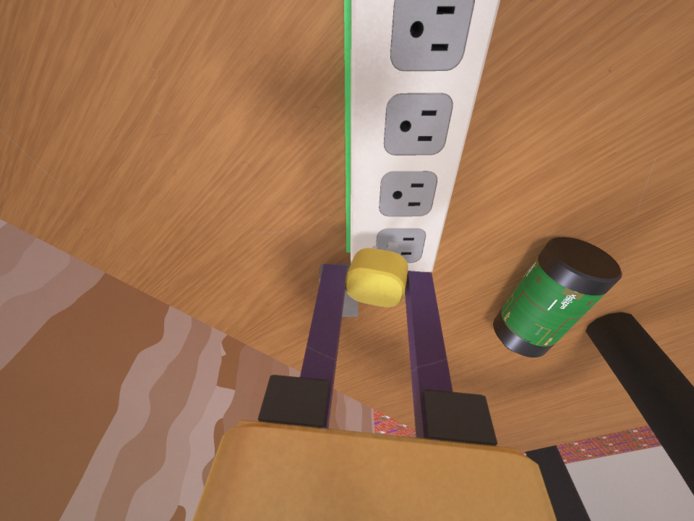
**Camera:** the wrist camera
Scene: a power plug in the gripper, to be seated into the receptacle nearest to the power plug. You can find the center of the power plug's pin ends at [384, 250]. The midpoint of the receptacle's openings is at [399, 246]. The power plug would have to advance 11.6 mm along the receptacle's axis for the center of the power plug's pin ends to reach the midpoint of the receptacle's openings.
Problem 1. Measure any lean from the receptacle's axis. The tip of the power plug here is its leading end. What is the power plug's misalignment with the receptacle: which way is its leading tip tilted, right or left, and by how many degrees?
Right, 13 degrees
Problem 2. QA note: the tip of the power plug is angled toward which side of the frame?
Right
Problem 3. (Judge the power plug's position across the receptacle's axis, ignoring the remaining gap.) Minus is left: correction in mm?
10.3 mm
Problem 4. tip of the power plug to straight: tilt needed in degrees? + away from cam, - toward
-9°
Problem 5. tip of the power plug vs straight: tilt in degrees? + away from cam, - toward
+9°
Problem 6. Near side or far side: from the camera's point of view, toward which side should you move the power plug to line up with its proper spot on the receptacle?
Far side
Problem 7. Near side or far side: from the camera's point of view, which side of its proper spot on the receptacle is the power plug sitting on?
Near side
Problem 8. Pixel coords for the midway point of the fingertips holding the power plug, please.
[376, 276]
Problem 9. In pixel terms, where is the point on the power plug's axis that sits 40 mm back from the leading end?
[373, 289]
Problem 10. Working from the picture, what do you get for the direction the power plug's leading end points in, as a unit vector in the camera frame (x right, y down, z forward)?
[0.25, -0.57, 0.79]
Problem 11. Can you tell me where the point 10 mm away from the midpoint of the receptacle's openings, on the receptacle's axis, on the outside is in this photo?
[401, 255]
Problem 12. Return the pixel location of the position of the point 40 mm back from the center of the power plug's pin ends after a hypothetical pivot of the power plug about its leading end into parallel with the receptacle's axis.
[391, 296]
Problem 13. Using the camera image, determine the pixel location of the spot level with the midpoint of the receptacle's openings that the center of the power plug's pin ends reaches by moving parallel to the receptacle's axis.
[383, 239]
